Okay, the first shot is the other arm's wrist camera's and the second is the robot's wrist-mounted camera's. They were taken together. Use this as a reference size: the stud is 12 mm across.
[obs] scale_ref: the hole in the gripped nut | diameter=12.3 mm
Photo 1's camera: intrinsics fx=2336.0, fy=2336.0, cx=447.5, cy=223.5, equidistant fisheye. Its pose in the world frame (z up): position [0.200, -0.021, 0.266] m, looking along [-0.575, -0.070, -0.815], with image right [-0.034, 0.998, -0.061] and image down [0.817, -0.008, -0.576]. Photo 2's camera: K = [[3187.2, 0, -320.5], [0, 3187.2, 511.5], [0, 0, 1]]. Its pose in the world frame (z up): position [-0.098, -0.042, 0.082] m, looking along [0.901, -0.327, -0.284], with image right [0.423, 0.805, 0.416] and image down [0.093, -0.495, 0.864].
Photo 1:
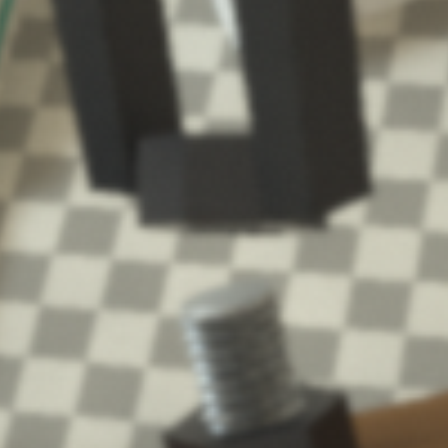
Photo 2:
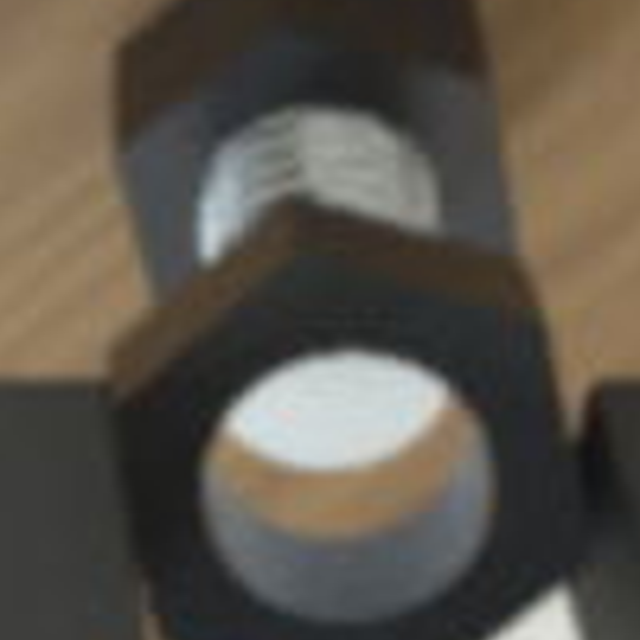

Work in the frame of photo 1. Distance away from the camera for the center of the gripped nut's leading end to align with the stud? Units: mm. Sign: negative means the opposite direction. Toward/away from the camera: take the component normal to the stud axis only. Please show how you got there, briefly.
Photo 1: leading end at (232, 230), stud at (226, 295)
Photo 2: leading end at (336, 414), stud at (330, 383)
Let g be the gap along the axis, d the offset away from photo 1's camera, and s the offset to the right in photo 1
s ≈ 2.4 mm
In photo 1 it looks 7.2 mm out along the axis: 0.97 g + 0.24 d = 7.2
In photo 2 it looks 1.5 mm out along the axis: 0.65 g - 0.61 d - 0.47 s = 1.5
Solving: g = 6.7 mm, d = 2.8 mm
=> -2.8

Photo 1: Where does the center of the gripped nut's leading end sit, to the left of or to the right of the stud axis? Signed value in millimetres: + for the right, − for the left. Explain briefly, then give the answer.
Leading end at (232, 230), stud at (226, 295)
Gap along the axis ≈ 6.7 mm
Pushed straight on, it lands at (245, 285)
Its miss has a component of 20.7 px to the right
Scale that way ≈ 8.67 px/mm
Offset = 20.7 / 8.67 = 2.4 mm
=> 2.4

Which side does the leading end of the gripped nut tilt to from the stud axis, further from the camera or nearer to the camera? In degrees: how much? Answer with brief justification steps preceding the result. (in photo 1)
If it were straight, the gripped nut would be seen about 78° from end-on
It's seen about 94° from end-on
Its rear end leans 94 - 78 = 16° further from the camera, so its leading end points nearer to the camera
=> 16 degrees nearer

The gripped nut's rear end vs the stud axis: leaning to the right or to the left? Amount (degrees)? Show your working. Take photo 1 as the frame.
Leading end at (232, 230)
10 mm back along its center line: (234, 143)
If it were straight, that would be at (213, 146)
The difference has a component of 21.1 px to the right
At about 8.7 px/mm, that's 21.1 / 8.7 = 2.4 mm
Its rear end leans asin(2.4 / 10) = 14° that way, so its leading end points to the left
=> 14 degrees right

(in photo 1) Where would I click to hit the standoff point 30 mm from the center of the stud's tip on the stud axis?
(167, 41)

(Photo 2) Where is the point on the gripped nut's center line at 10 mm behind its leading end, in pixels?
(347, 488)

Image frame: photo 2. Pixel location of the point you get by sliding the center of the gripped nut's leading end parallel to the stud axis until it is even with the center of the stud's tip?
(329, 323)

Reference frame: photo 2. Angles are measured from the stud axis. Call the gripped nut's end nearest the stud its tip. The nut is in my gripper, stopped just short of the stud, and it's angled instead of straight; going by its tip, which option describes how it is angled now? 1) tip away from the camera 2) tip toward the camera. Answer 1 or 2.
1

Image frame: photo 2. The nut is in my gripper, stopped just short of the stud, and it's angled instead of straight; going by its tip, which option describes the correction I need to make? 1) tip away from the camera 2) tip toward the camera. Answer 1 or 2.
2
